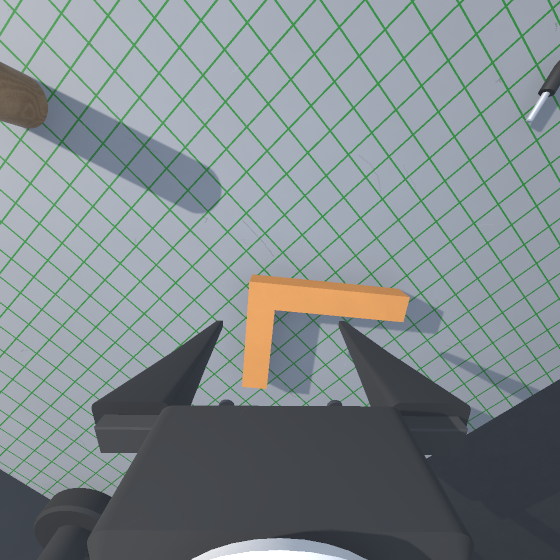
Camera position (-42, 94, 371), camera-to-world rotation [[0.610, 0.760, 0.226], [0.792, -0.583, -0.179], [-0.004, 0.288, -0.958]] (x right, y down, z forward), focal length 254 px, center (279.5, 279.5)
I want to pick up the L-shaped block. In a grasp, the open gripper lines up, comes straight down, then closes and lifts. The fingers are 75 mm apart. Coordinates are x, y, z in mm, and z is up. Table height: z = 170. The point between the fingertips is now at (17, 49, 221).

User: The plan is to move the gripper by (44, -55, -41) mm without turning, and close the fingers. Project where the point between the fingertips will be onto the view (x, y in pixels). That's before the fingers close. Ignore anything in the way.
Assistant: (262, 373)

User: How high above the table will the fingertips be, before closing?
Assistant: 10 mm

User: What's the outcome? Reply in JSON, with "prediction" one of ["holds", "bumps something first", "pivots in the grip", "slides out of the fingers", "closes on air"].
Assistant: {"prediction": "holds"}

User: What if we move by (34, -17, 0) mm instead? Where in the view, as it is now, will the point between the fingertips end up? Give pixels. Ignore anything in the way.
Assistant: (291, 372)

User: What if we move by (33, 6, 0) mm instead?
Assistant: (317, 354)

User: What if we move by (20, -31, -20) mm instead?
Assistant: (264, 353)

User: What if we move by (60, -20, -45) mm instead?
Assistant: (304, 362)

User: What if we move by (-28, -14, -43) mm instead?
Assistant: (246, 283)

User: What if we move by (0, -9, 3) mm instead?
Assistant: (270, 333)

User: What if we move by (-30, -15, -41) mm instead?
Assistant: (242, 282)
